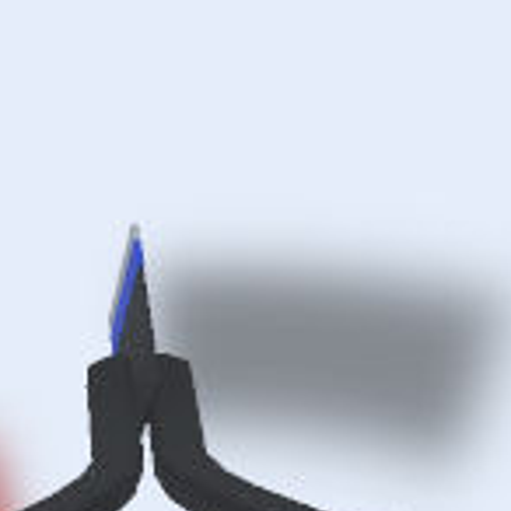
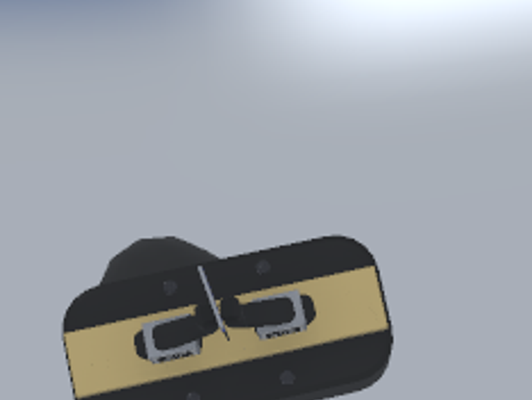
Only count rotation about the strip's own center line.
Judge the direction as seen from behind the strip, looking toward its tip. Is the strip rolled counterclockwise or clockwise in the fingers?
clockwise
